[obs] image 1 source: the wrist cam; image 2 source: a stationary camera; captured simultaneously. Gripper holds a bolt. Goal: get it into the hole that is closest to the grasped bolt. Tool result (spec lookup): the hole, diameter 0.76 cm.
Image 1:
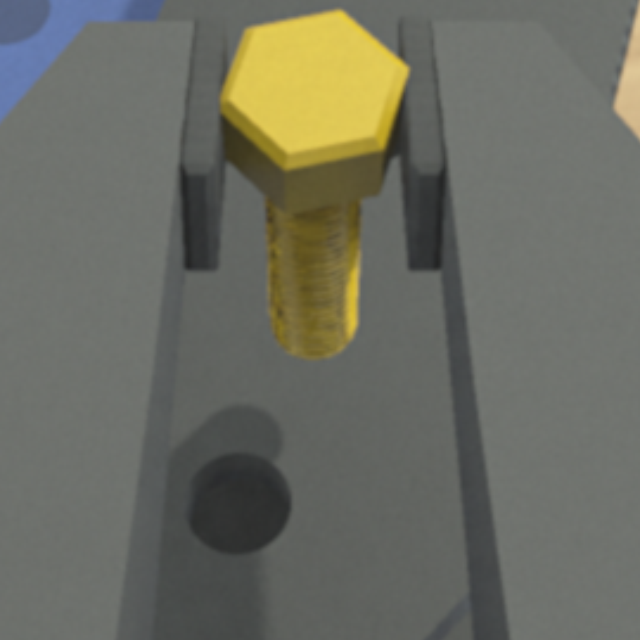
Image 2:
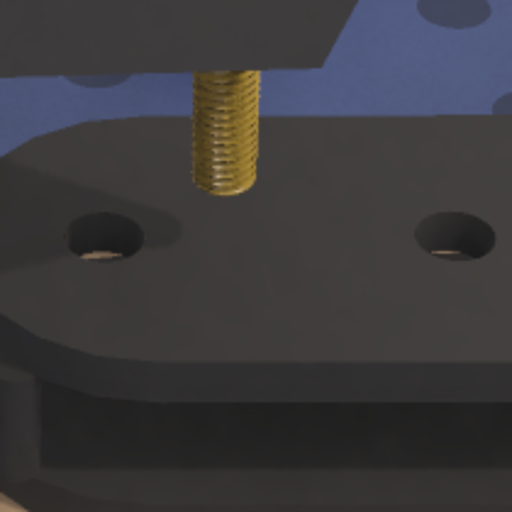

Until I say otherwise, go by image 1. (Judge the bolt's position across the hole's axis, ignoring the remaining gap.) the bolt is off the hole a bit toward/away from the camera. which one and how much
away, 8.9 mm

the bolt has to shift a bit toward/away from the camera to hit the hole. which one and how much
toward, 8.9 mm

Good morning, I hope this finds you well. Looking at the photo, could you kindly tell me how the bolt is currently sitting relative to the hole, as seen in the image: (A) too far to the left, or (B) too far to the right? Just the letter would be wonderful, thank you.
B

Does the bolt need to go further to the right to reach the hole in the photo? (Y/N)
N

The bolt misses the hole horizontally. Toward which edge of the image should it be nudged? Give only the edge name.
left

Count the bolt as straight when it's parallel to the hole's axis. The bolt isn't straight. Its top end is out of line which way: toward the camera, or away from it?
toward

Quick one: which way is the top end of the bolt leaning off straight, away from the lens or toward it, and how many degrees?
Toward the lens, 3°

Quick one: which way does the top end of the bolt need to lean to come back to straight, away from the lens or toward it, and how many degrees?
Away from the lens, 3°
